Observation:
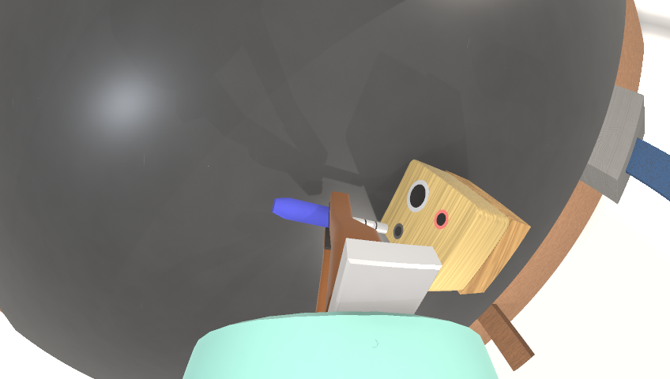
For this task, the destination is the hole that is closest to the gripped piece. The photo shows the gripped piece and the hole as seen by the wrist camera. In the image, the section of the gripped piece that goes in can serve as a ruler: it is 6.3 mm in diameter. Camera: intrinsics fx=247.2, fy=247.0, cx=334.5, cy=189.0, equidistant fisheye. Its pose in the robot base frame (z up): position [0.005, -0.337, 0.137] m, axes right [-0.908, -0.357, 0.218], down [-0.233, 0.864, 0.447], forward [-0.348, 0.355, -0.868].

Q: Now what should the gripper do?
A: It's lined up and straight, so push it straight in.
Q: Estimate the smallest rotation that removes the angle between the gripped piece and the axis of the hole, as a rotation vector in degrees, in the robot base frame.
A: [0, 0, 0]
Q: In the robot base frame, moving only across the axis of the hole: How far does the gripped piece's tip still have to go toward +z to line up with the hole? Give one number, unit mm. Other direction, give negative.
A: -0.2
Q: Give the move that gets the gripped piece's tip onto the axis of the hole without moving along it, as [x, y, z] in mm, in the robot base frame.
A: [0.0, 0.1, -0.2]
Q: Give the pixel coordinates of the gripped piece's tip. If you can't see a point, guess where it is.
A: (386, 228)
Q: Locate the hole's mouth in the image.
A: (398, 231)
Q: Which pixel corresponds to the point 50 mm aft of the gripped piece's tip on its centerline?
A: (310, 213)
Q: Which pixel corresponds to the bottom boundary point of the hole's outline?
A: (397, 236)
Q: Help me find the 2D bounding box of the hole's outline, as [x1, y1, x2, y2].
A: [394, 225, 401, 236]
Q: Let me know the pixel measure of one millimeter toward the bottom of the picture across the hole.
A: 1.5
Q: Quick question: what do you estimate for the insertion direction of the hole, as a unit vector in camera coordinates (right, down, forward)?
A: [0.91, 0.23, 0.35]
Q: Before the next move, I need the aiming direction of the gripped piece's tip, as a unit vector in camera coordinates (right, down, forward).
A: [0.91, 0.23, 0.34]
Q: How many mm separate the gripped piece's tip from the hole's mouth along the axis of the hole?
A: 9.6 mm
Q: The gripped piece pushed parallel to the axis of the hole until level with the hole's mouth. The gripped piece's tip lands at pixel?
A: (398, 231)
